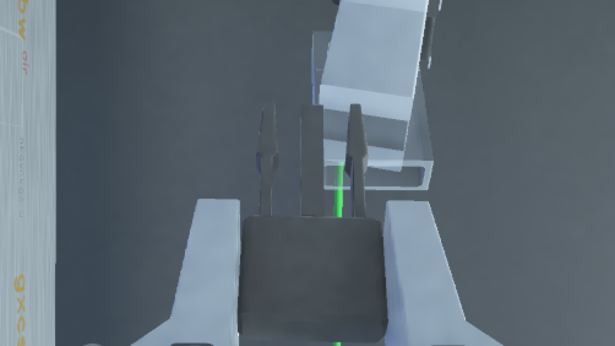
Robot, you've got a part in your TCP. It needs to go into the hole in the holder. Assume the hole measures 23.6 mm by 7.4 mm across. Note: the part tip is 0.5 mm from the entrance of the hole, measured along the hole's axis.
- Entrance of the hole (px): (373, 176)
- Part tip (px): (311, 113)
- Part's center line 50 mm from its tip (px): (311, 323)
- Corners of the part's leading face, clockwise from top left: (263, 101), (361, 103), (358, 124), (264, 122)
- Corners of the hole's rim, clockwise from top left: (323, 165), (426, 166), (421, 187), (322, 186)
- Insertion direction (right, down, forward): [0.01, -0.75, 0.66]
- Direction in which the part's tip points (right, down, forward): [0.03, -0.79, 0.61]
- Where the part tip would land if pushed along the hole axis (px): (311, 111)
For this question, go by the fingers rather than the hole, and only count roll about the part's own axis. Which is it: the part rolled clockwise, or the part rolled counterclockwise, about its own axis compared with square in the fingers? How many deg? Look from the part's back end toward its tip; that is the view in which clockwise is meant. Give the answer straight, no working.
0°
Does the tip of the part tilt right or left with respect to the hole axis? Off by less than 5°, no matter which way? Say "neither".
neither
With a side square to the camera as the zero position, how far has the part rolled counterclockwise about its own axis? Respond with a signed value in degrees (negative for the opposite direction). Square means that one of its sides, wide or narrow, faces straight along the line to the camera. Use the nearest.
-2
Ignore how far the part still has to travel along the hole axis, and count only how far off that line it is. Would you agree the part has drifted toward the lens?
Yes
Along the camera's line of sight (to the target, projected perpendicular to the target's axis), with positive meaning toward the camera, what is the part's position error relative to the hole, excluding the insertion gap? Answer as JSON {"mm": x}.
{"mm": 23}
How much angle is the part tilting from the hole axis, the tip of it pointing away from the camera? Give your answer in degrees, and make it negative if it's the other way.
-4
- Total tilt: 4°
